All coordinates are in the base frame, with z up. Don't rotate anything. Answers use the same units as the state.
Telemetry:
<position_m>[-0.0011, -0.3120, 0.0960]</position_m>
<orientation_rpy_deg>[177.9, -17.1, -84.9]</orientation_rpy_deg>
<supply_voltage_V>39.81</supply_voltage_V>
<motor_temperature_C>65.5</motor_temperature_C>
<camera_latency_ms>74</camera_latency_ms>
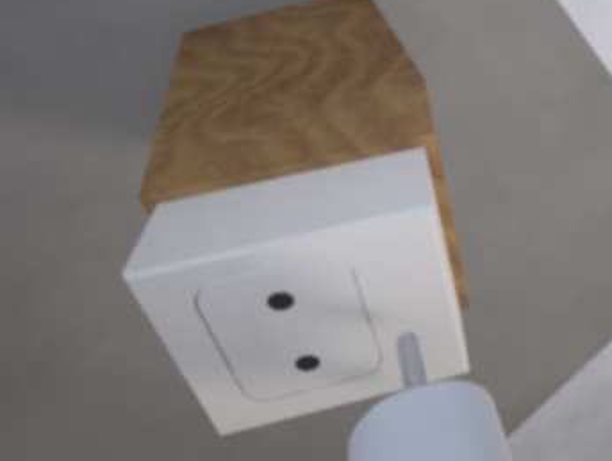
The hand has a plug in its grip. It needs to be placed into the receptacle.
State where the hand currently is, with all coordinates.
[-0.0011, -0.3120, 0.0960]
